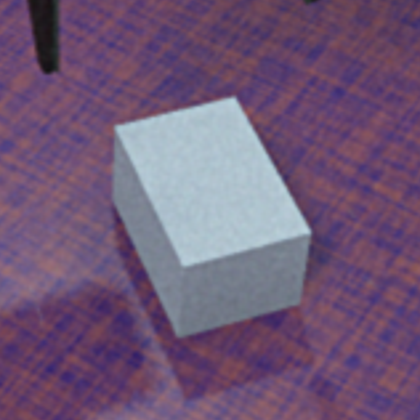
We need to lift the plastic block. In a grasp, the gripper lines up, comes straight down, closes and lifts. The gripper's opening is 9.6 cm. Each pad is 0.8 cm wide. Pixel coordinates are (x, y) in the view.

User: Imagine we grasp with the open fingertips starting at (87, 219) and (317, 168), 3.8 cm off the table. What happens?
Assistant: It's held firmly, and lifts cleanly.
